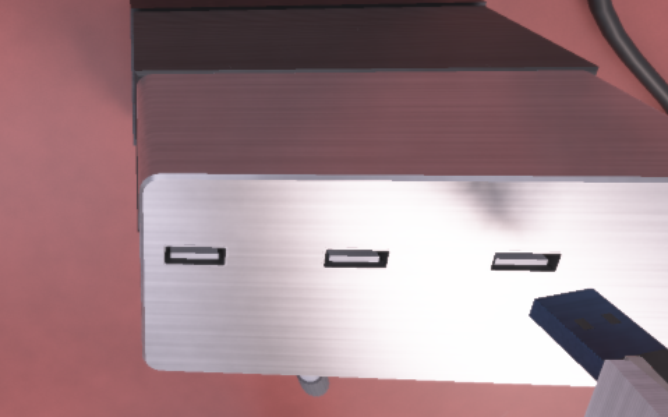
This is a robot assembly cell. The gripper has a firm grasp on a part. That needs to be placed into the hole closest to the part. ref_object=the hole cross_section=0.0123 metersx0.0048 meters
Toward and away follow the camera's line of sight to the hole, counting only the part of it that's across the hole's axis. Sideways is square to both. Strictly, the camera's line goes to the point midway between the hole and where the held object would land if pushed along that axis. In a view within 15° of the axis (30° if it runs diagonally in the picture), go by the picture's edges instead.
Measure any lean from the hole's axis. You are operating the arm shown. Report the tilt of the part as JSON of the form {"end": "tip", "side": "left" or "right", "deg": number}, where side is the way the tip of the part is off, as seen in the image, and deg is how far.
{"end": "tip", "side": "left", "deg": 8.9}

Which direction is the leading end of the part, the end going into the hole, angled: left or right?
left

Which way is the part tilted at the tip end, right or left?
Left
